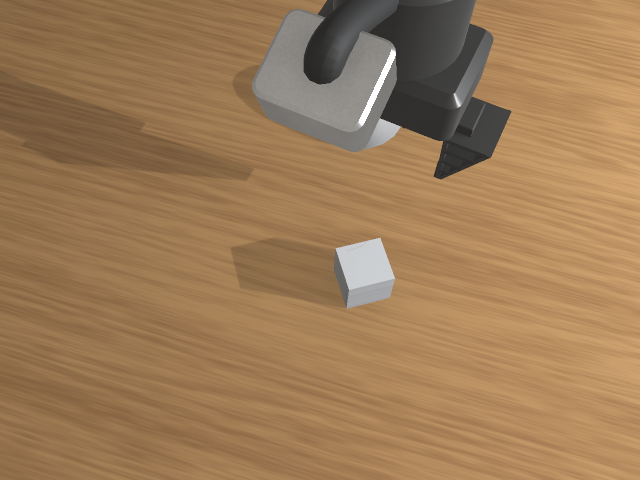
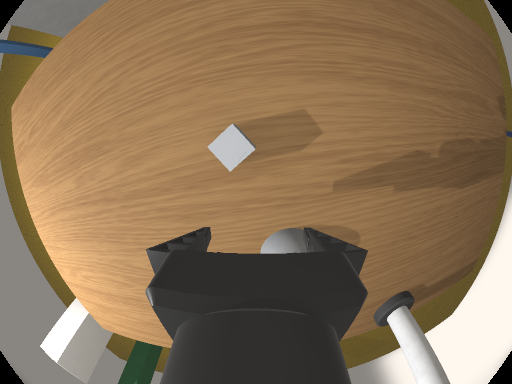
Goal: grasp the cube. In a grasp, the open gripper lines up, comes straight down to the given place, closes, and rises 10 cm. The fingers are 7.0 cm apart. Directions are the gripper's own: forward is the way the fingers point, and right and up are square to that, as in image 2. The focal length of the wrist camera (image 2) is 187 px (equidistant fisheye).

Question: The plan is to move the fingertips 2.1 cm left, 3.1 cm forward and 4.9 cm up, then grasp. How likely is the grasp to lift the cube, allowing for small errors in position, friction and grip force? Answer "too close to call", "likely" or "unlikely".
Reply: unlikely
